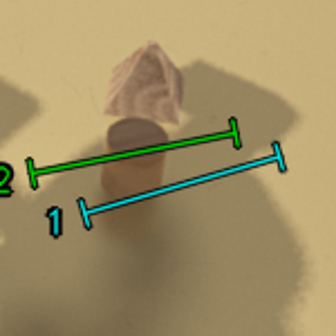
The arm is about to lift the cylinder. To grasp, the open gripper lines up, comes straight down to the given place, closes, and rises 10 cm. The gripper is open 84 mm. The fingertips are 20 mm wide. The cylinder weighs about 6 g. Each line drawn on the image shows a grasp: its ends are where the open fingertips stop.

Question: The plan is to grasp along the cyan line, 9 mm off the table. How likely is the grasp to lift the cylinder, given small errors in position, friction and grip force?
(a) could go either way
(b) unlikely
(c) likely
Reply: b
